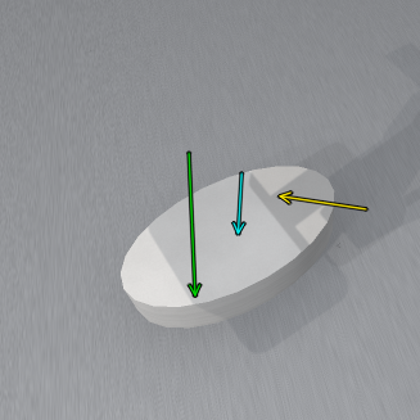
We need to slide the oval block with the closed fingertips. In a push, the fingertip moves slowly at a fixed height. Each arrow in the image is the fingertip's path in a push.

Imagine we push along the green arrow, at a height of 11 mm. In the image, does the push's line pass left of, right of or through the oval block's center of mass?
Left of it

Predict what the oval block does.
It slides, and turns counterclockwise by about 45° (seen from above).
